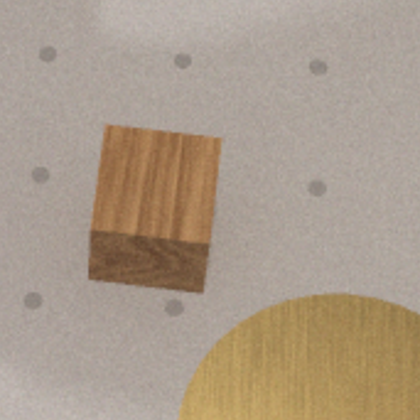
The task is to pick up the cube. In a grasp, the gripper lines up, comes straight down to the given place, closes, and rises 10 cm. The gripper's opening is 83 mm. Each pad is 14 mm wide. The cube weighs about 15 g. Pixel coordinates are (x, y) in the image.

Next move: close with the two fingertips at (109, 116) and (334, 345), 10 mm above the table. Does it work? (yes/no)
no
